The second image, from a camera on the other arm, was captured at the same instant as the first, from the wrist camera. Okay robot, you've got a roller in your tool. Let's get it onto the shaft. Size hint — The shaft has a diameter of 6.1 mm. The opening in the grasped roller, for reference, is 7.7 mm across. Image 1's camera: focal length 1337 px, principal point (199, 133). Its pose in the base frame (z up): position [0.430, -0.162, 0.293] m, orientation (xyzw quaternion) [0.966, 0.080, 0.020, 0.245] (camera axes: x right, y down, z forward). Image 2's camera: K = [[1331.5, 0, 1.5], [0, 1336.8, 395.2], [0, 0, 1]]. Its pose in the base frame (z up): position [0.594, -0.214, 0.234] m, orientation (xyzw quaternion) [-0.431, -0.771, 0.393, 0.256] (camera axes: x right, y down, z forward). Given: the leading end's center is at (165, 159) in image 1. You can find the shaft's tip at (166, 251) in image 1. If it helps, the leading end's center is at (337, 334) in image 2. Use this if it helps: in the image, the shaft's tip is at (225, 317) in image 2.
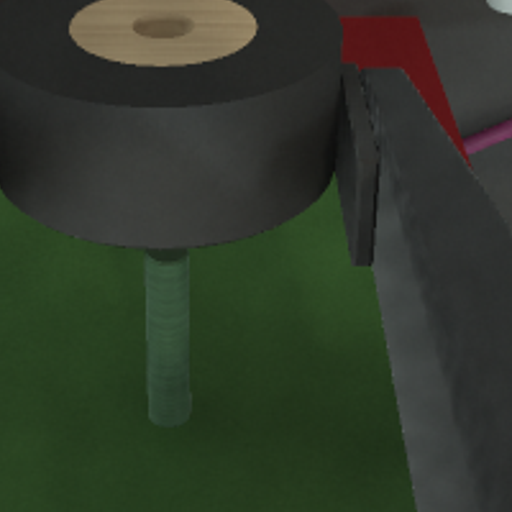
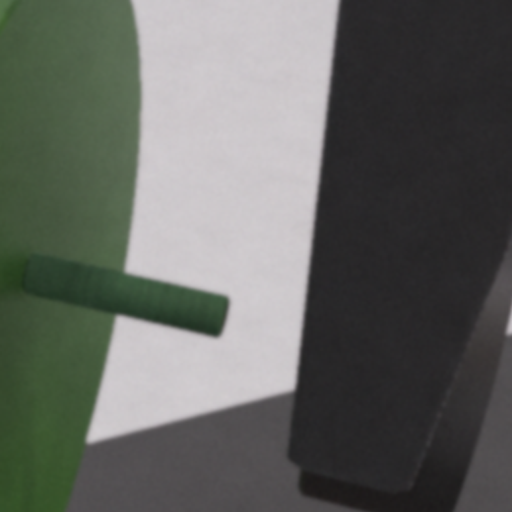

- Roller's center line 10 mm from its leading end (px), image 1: (164, 89)
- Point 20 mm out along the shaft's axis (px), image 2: (374, 351)
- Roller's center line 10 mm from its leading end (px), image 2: (414, 351)
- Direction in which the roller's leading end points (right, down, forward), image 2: [-0.94, -0.24, 0.26]
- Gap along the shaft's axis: 14.9 mm
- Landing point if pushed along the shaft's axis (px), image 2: (226, 309)
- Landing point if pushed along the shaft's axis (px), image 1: (166, 256)
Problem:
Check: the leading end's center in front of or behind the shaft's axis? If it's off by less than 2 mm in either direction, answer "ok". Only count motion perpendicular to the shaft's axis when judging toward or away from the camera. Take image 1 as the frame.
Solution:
ok
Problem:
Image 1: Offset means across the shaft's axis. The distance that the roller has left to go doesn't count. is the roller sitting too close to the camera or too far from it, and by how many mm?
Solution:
too close to the camera, 1.4 mm
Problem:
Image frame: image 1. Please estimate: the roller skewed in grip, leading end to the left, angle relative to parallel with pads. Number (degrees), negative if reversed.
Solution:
0
